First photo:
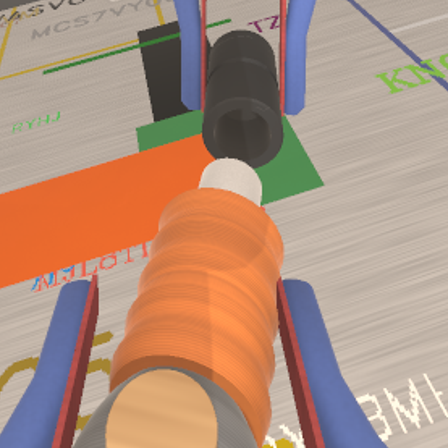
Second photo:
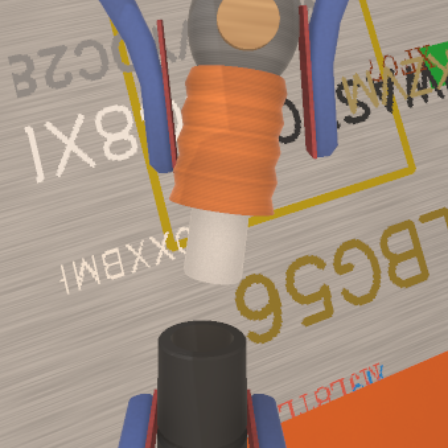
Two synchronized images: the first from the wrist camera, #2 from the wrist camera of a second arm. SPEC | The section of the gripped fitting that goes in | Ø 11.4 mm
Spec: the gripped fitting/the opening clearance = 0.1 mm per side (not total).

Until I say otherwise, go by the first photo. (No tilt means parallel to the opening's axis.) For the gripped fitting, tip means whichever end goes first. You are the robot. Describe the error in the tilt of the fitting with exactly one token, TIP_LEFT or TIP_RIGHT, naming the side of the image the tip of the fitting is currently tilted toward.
TIP_RIGHT
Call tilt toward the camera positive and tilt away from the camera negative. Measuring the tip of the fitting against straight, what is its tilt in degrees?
+2.0°
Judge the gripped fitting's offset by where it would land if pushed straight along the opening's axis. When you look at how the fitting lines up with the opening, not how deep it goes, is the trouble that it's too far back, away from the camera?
Yes
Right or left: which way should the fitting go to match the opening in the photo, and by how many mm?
Right, 2 mm
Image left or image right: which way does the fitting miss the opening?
Image left
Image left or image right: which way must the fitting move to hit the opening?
Image right
